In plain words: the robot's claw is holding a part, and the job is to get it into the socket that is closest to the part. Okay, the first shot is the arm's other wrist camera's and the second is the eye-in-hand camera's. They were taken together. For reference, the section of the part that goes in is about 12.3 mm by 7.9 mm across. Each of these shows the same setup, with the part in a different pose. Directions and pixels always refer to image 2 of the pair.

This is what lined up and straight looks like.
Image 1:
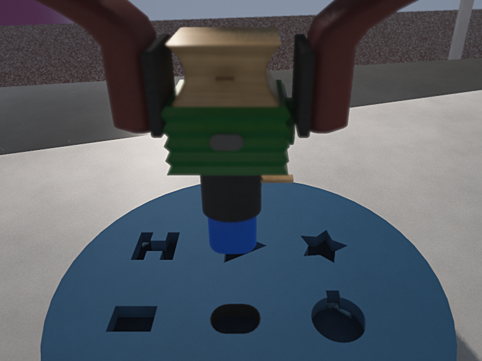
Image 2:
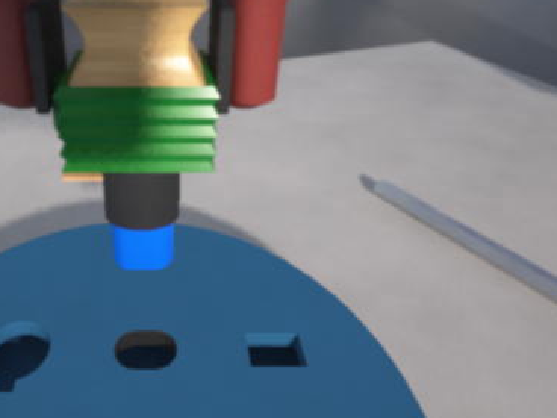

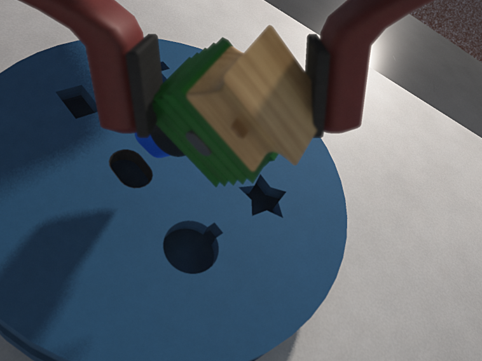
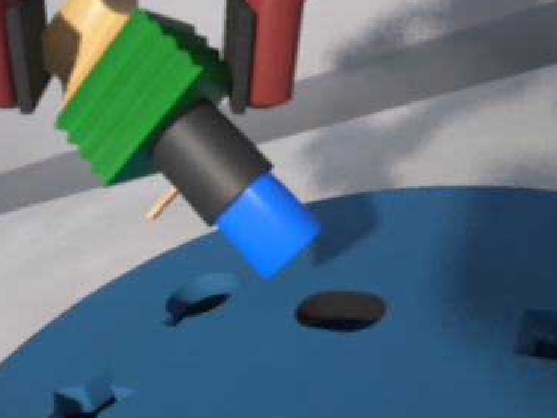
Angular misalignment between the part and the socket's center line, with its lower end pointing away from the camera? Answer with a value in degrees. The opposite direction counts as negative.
-22
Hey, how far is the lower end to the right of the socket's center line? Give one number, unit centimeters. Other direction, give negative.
-0.33
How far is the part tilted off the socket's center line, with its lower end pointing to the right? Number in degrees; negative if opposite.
24
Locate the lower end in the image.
(294, 253)

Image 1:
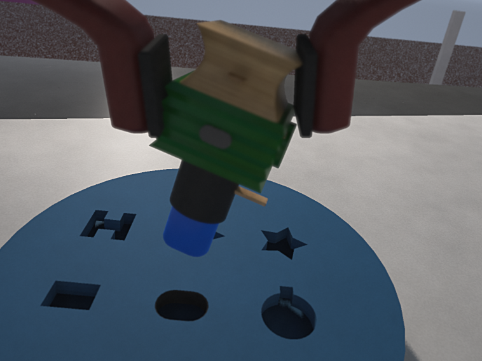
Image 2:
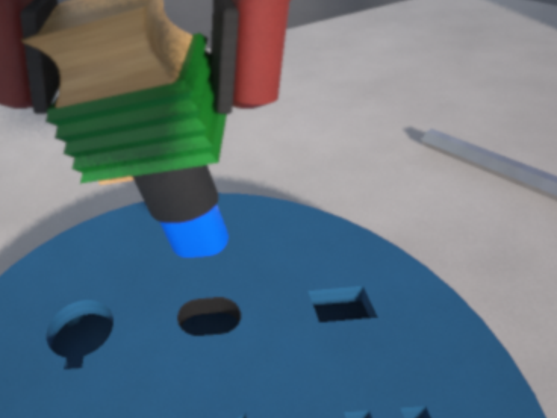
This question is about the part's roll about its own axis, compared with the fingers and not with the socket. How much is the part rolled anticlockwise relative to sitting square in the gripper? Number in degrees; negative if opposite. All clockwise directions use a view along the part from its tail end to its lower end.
-12
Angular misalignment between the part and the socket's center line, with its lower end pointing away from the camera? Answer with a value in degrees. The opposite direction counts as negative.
2
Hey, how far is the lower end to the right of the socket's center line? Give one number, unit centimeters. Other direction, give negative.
0.01
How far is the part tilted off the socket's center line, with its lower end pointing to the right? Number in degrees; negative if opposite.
12
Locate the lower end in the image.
(200, 242)
